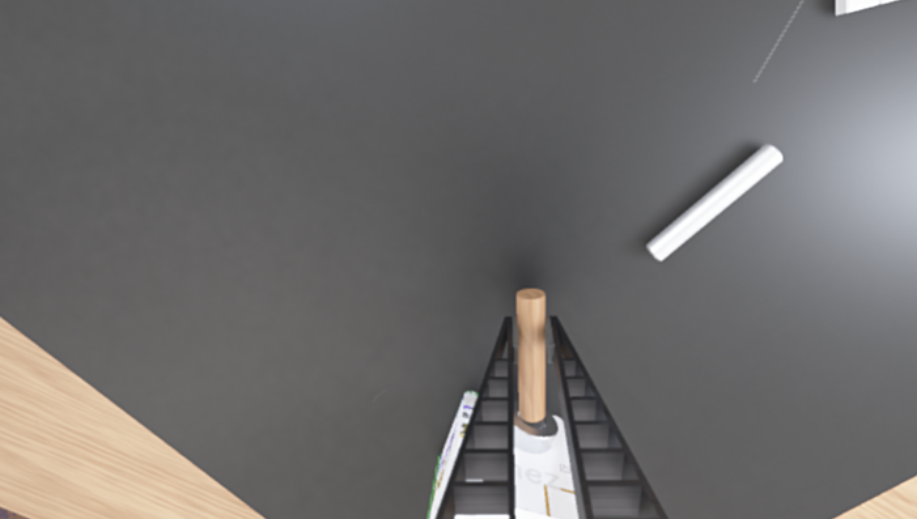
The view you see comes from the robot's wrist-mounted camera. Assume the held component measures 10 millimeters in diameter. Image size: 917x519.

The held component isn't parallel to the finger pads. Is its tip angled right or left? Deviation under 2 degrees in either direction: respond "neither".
neither
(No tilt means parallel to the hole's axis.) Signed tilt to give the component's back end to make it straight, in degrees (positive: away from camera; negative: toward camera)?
+7°
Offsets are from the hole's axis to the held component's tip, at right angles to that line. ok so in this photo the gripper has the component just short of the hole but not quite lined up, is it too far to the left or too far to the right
too far to the left
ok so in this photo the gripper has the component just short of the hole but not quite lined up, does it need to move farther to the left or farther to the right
farther to the right
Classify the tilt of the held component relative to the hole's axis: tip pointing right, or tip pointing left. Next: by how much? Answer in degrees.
Right, 20 degrees
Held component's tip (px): (532, 414)
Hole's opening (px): (532, 418)
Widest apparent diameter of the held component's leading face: 25 px
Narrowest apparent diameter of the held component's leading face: 16 px
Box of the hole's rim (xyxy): [519, 409, 545, 428]
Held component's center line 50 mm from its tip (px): (530, 297)
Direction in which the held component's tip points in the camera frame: [0.03, 0.93, 0.36]
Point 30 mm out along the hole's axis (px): (560, 355)
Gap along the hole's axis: 2.0 mm
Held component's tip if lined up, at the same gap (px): (534, 414)
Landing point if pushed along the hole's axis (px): (530, 417)
